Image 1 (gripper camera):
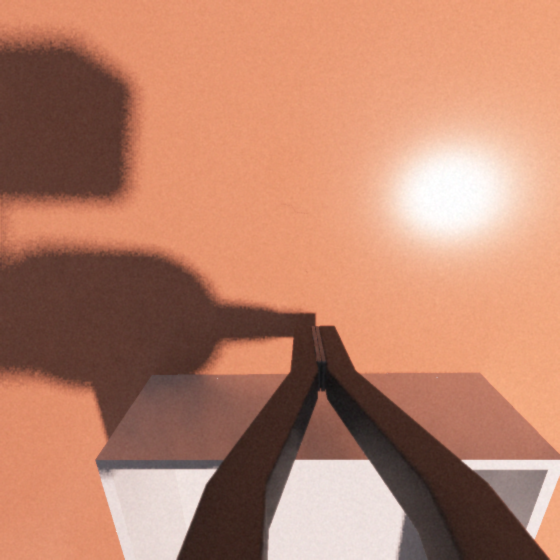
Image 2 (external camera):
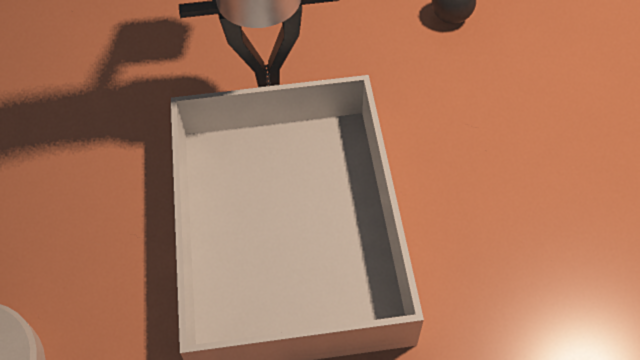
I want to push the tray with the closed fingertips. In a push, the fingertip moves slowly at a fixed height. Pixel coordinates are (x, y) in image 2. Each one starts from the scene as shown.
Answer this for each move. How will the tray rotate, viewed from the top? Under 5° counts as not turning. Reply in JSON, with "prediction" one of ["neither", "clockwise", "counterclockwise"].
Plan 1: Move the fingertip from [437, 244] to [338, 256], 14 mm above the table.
{"prediction": "clockwise"}
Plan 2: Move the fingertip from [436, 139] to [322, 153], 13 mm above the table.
{"prediction": "counterclockwise"}
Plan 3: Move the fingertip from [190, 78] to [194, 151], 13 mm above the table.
{"prediction": "counterclockwise"}
